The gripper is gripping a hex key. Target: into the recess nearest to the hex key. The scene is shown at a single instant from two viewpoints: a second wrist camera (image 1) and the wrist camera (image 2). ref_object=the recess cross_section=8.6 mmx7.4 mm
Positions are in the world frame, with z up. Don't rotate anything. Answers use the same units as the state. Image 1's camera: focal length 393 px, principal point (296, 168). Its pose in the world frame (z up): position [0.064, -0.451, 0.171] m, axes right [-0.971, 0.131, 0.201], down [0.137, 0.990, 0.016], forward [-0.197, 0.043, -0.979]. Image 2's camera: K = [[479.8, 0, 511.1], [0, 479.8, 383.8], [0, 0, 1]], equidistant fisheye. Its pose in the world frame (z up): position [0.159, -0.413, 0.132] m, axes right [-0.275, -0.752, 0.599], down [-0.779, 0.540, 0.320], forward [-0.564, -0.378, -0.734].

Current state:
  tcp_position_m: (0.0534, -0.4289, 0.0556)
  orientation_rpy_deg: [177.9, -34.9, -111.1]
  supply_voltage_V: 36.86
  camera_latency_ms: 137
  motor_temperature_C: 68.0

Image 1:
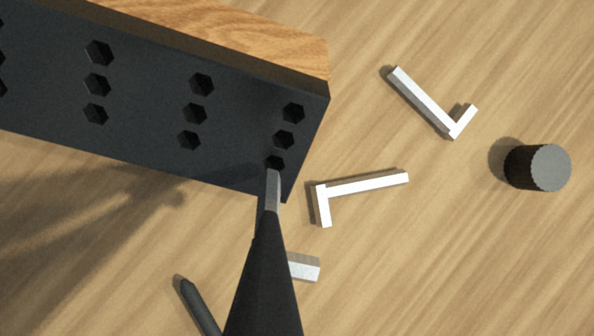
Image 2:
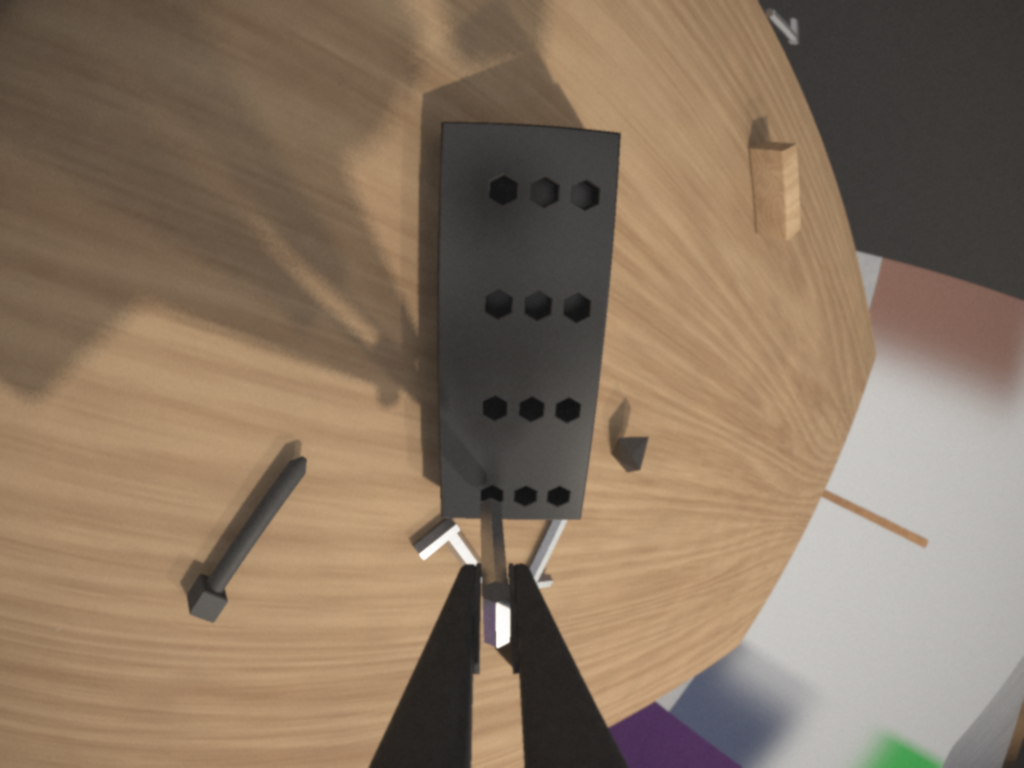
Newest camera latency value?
137 ms
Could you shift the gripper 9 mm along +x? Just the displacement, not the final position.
(0.0090, 0.0000, 0.0000)
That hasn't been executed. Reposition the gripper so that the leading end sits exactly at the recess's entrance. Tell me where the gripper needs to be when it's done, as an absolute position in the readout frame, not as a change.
(0.0509, -0.4327, 0.0499)
